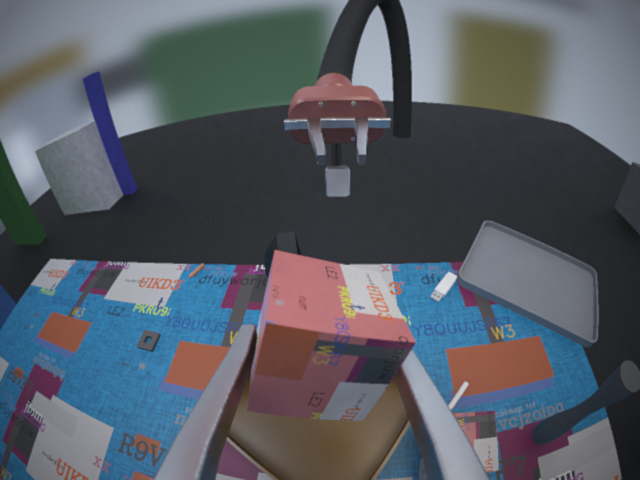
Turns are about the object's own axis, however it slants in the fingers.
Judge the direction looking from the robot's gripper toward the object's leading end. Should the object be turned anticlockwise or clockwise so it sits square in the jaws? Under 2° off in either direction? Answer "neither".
anticlockwise

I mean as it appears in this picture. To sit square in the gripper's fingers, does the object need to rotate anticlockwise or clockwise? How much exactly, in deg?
16° anticlockwise
